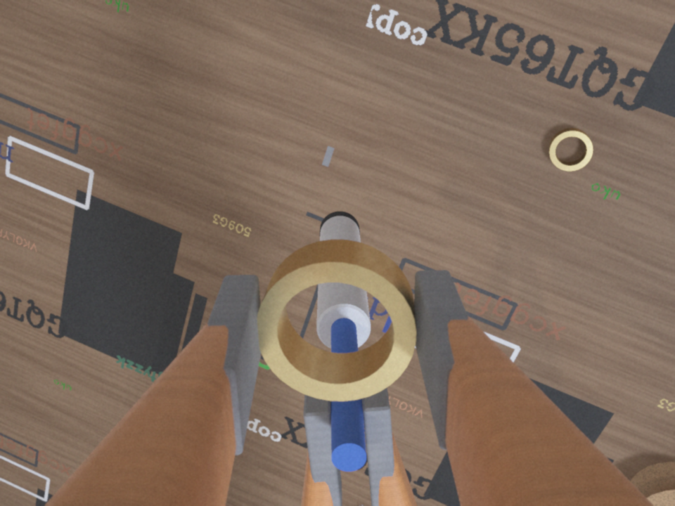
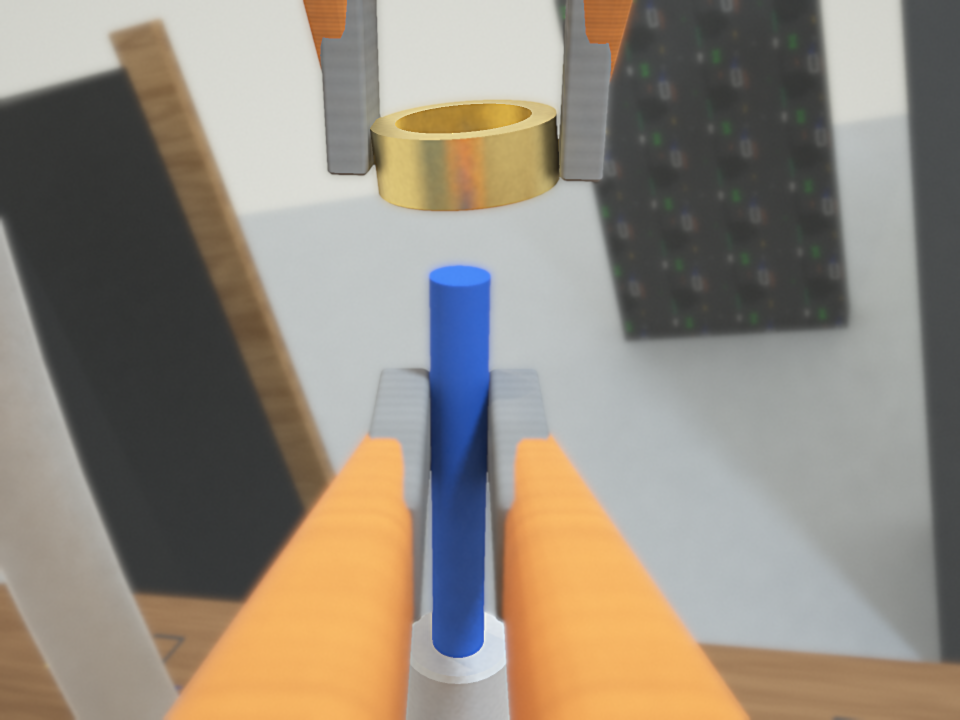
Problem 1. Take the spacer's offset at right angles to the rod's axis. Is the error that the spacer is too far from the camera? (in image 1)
No
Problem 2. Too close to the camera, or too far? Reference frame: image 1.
Too close.
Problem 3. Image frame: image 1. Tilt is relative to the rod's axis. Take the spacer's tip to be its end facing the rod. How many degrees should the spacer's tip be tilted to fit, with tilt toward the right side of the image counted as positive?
-5°
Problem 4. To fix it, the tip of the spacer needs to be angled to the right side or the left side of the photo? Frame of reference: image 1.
It needs to be angled to the left side.
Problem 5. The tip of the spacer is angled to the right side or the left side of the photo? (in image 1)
It is angled to the right side.
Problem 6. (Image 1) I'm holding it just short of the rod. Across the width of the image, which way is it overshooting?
To the left.
